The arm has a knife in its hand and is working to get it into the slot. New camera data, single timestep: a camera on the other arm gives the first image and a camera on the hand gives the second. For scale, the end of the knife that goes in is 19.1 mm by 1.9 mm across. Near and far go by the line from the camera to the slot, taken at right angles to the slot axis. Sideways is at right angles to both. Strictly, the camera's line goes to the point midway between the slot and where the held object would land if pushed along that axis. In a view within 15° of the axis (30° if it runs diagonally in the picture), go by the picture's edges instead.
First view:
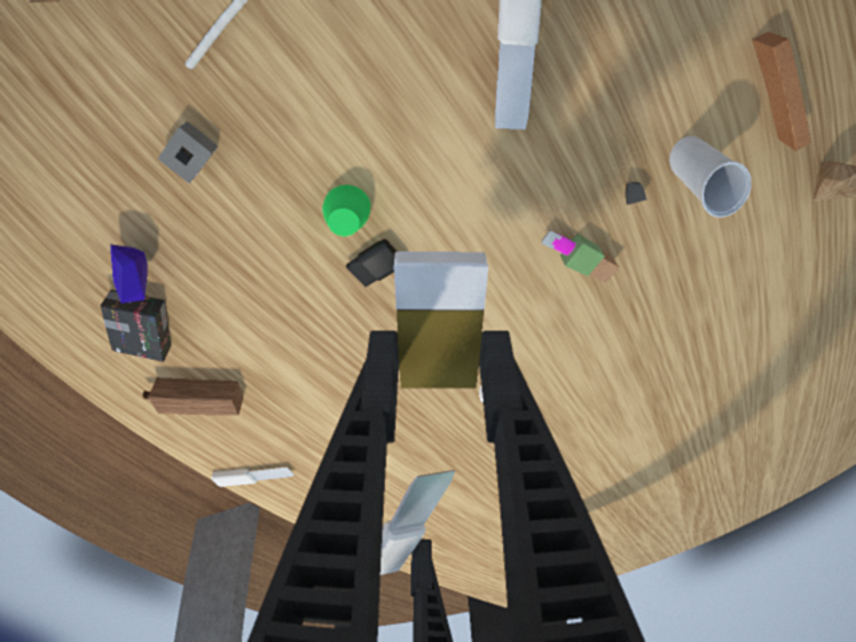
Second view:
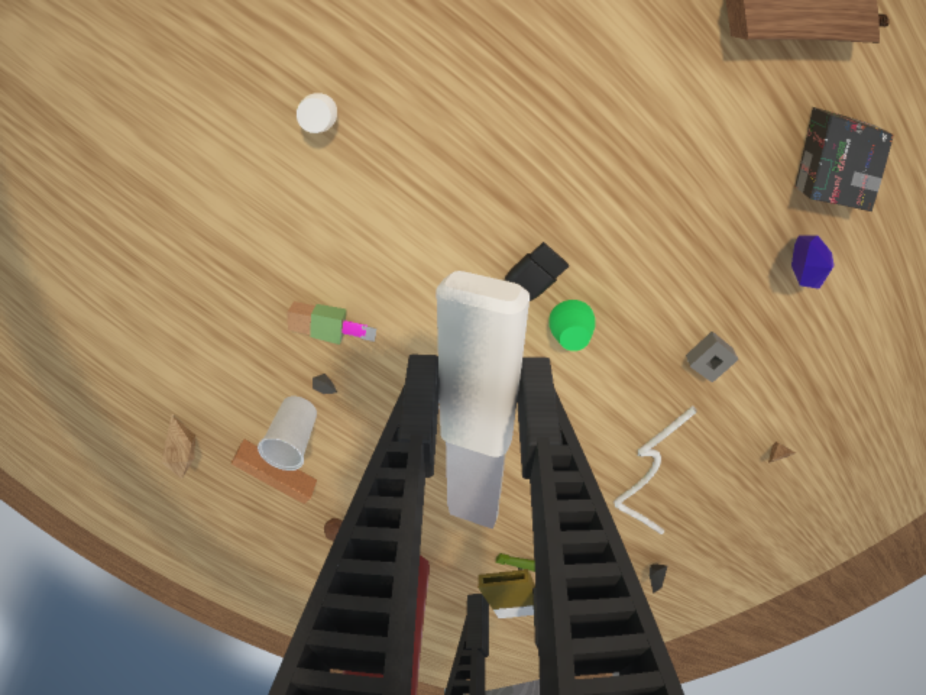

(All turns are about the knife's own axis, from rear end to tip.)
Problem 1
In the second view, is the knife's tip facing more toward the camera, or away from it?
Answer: Away

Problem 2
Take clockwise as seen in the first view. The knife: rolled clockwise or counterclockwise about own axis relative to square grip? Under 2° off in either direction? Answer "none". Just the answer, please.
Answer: Counterclockwise

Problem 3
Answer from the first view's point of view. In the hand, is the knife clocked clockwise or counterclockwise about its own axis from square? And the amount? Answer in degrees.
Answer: Counterclockwise, 21°

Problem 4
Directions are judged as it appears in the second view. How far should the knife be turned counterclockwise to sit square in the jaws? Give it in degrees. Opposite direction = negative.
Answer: 21
